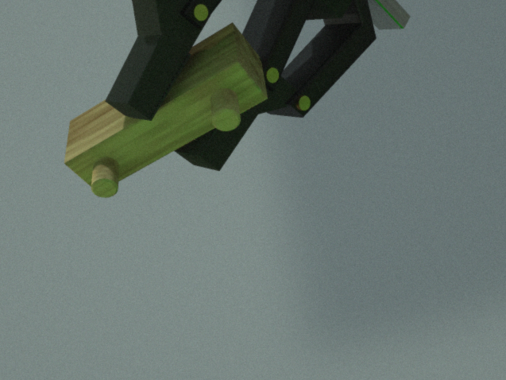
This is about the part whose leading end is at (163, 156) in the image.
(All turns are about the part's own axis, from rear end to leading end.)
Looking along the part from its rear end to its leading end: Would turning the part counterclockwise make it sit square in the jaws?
No
